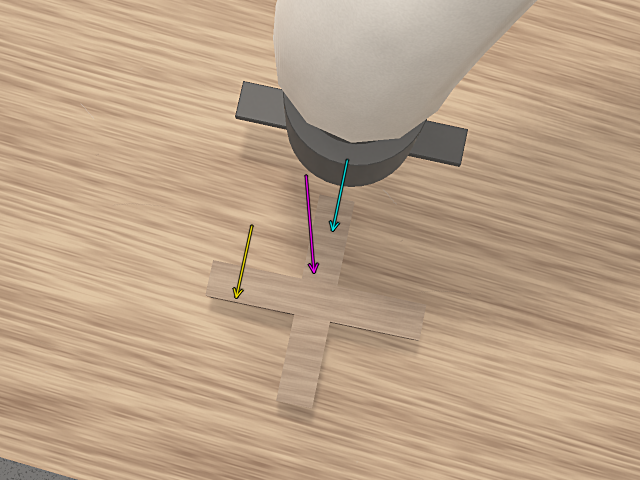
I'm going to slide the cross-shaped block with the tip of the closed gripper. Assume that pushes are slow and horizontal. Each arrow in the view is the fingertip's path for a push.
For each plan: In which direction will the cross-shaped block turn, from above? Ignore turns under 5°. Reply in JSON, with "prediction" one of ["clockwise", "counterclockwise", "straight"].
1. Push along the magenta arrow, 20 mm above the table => {"prediction": "clockwise"}
